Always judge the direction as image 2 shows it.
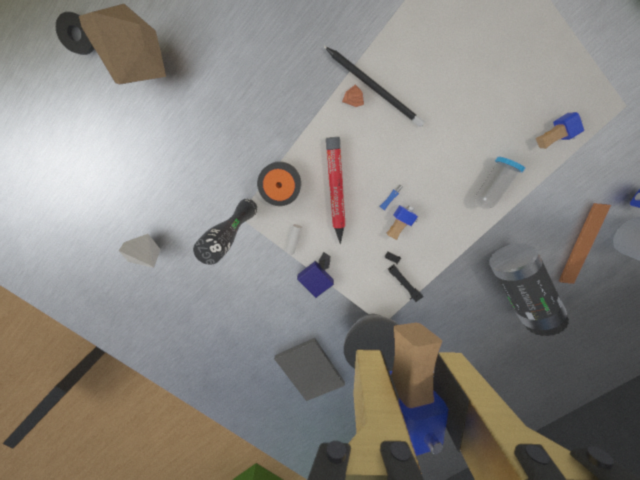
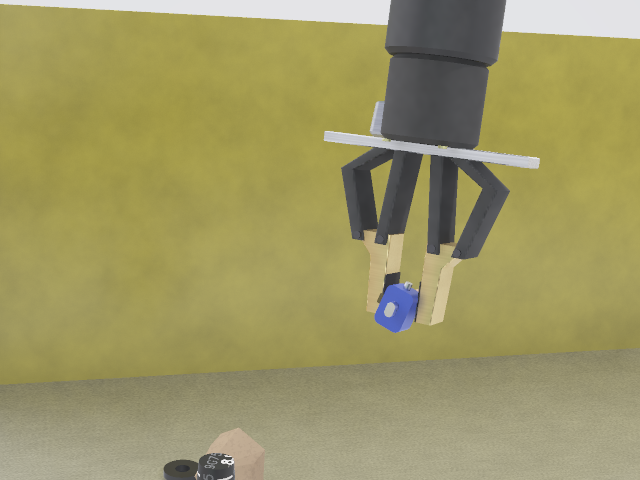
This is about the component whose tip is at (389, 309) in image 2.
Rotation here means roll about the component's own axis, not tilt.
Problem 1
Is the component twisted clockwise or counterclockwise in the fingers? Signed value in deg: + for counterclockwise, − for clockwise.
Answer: -17
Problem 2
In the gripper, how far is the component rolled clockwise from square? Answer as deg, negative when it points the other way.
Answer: 17
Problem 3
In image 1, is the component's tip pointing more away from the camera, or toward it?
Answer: away
